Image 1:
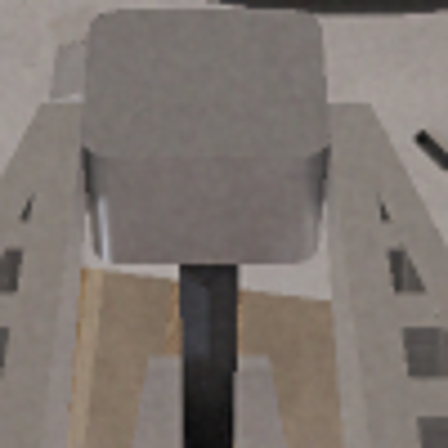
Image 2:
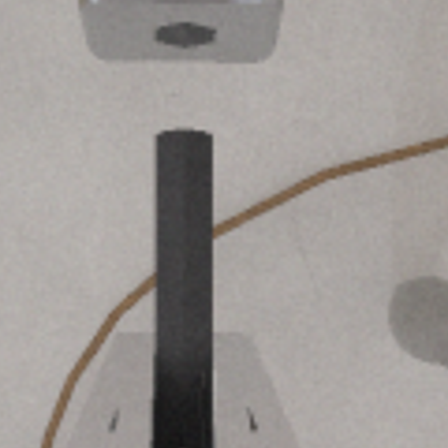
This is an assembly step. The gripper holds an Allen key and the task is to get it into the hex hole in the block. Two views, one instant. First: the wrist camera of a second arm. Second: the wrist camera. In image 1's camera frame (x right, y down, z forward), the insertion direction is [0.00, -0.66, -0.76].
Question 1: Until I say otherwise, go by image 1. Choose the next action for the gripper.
It's lined up and straight, so guide it straight in.

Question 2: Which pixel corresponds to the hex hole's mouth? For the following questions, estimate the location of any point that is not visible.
(209, 191)

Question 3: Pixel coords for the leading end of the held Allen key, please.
(209, 258)

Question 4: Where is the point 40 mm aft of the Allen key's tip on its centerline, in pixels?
(208, 446)

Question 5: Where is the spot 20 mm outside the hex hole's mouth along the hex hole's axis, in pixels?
(209, 306)

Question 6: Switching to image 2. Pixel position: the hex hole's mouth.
(184, 35)

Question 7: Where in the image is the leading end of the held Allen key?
(184, 136)

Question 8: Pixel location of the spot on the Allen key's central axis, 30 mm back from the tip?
(183, 408)

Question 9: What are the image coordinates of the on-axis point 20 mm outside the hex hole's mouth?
(184, 213)

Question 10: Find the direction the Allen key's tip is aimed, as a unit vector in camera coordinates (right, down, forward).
[0.00, -1.00, 0.07]

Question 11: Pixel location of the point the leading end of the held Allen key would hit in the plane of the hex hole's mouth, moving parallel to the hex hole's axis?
(184, 36)

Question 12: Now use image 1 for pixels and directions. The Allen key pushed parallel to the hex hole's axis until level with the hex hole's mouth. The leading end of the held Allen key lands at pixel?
(209, 189)

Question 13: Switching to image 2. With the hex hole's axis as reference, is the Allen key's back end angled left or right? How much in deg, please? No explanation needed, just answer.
0 degrees
